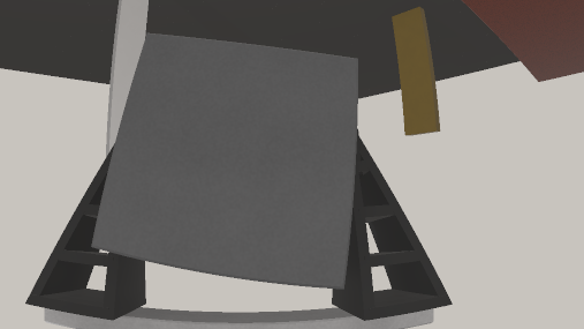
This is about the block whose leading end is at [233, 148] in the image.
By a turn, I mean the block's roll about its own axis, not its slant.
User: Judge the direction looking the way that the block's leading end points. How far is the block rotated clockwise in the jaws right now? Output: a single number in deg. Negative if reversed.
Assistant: -9
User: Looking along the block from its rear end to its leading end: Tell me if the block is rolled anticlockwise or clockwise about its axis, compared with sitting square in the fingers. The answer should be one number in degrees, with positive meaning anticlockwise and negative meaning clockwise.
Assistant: 9
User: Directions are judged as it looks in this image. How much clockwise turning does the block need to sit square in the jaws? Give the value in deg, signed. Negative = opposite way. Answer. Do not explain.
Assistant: -9
